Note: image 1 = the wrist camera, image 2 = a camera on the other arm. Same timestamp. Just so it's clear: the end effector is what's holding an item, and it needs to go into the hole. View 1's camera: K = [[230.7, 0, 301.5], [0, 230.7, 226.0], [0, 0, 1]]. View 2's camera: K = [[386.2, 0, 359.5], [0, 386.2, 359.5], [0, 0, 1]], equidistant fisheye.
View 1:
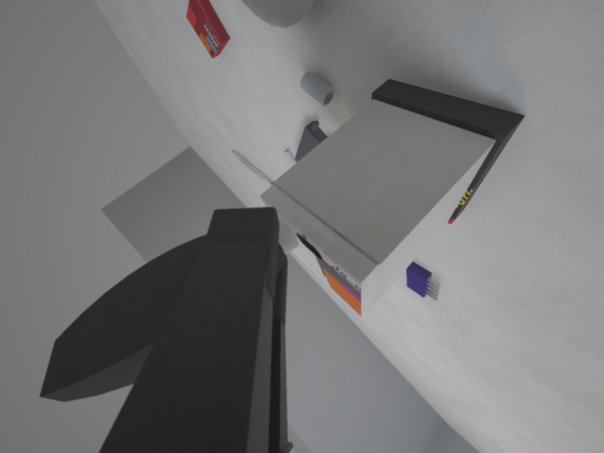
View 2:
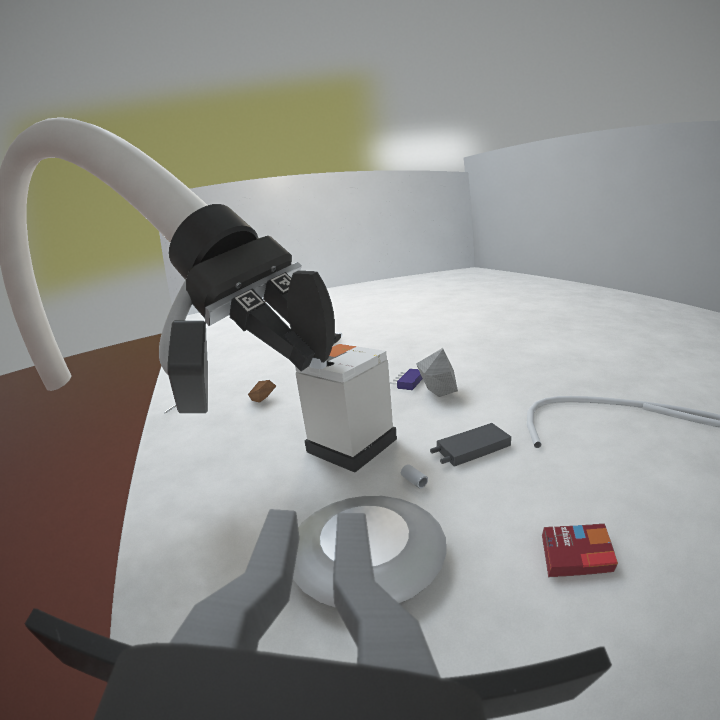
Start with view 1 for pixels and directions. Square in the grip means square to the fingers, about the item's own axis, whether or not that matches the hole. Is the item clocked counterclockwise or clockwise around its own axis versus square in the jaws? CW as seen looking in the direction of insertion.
Counterclockwise
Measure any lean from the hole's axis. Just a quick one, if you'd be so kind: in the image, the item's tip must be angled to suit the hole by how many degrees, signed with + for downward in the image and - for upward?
-10.6°
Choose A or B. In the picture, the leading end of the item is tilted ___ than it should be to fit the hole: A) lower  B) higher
A
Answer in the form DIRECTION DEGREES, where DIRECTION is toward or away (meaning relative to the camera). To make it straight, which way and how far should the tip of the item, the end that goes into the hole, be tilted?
toward 2.5
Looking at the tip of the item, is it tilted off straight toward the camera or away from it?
Away
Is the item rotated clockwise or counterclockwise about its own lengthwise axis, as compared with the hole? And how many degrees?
Counterclockwise, 12.3 degrees
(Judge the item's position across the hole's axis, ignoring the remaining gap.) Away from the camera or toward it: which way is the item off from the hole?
toward
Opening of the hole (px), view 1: x=308, y=246
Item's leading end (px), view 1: x=288, y=230
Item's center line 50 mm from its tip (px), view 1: x=140, y=320
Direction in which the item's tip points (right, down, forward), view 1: [0.83, -0.51, 0.25]
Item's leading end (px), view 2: x=317, y=365
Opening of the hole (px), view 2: x=325, y=363
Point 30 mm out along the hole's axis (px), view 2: x=320, y=325
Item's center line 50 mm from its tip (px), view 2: x=308, y=302
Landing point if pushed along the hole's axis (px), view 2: x=318, y=369
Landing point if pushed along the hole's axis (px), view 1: x=295, y=224
